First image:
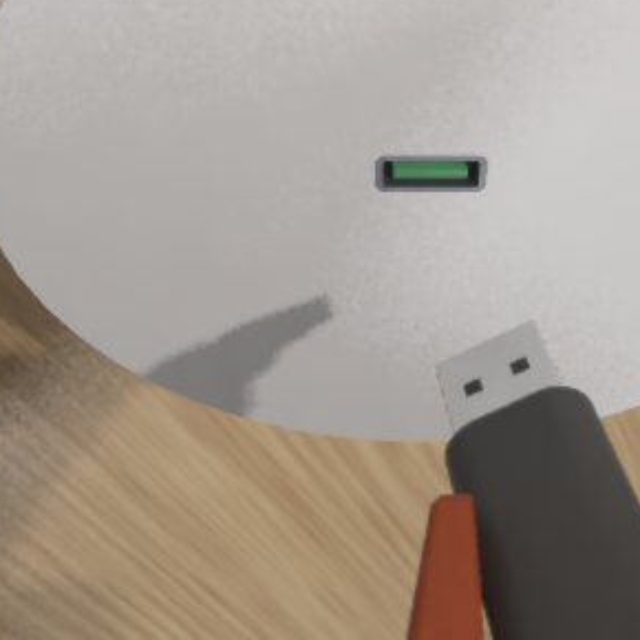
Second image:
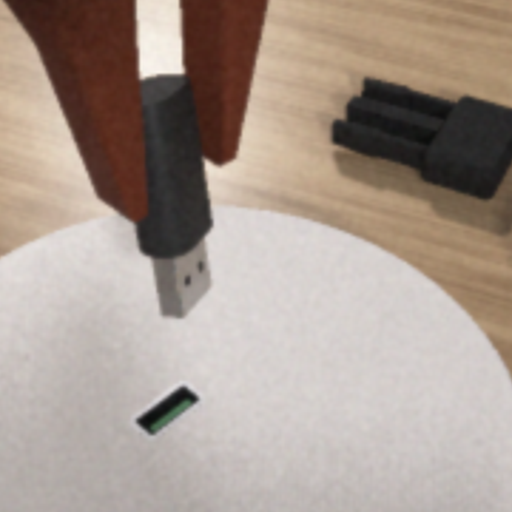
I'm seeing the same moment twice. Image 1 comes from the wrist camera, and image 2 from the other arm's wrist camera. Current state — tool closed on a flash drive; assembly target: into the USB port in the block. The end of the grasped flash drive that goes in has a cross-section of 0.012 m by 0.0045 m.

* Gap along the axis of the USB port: 25.4 mm
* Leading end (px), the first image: [490, 355]
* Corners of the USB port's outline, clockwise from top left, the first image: [382, 160], [480, 160], [478, 186], [382, 186]
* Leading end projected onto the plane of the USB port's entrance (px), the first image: [471, 178]

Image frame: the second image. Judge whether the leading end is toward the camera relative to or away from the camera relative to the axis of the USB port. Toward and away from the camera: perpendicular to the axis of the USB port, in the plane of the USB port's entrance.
Away

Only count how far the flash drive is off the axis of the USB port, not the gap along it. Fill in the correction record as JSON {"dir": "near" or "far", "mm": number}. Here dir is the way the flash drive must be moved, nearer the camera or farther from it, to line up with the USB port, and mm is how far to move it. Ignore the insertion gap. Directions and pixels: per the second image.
{"dir": "near", "mm": 2.8}

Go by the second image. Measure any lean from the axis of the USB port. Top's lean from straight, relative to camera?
18.5° away from the camera.
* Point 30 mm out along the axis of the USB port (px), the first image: [446, 389]
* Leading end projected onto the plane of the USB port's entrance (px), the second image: [191, 397]

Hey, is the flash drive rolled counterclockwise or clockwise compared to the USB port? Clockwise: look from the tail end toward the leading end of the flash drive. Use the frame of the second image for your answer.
Counterclockwise
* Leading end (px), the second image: [187, 301]
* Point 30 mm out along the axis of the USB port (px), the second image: [160, 296]

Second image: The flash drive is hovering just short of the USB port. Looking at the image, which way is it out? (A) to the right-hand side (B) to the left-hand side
A

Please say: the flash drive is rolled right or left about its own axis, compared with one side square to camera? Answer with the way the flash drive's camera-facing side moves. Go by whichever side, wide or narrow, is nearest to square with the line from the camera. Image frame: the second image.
Left
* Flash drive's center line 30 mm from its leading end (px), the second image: [161, 140]
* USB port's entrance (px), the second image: [167, 410]
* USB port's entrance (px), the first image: [431, 173]

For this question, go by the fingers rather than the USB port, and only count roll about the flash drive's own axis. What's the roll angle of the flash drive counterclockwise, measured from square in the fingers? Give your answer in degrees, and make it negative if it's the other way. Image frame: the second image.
24.3

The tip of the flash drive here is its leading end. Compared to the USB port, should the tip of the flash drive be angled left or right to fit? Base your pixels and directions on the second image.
Left.

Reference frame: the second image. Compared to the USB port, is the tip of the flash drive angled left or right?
Right.

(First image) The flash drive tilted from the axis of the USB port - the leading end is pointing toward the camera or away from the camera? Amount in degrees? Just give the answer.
Away, 17.0°
